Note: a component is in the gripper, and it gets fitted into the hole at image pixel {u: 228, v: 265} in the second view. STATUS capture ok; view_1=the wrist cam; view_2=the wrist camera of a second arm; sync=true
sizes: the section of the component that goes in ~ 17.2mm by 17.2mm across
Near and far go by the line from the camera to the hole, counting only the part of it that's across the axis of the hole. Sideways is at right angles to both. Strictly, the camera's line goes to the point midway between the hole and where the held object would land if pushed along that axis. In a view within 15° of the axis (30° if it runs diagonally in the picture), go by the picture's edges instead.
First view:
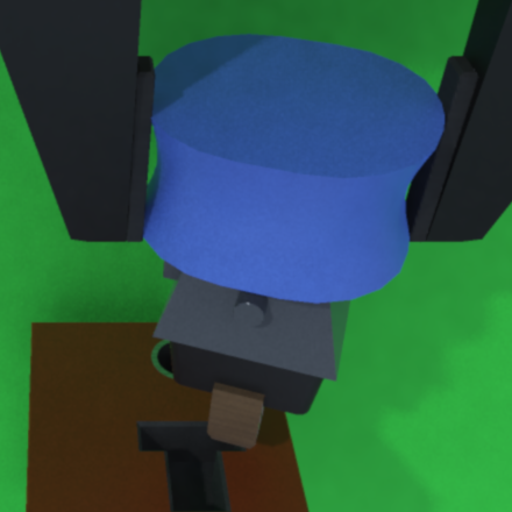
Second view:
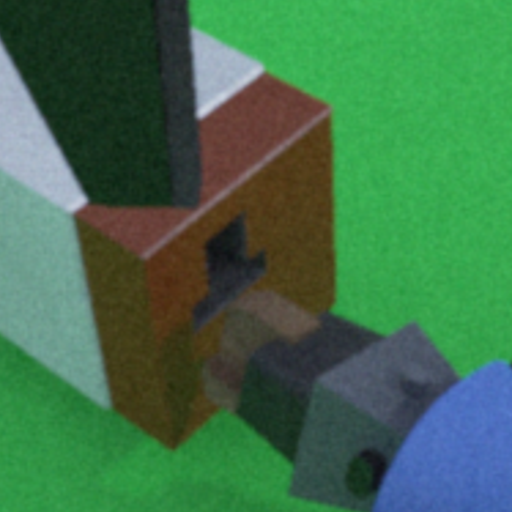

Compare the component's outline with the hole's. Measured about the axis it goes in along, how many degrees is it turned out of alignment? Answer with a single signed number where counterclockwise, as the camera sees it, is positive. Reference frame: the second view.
-20 degrees
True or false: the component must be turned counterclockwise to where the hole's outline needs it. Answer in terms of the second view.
True
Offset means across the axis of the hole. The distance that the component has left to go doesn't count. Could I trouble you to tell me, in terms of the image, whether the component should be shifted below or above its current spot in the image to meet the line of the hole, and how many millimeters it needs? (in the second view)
Above, 9.1 mm
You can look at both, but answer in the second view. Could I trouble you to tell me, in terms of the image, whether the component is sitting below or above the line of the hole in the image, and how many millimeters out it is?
Below, 9.1 mm
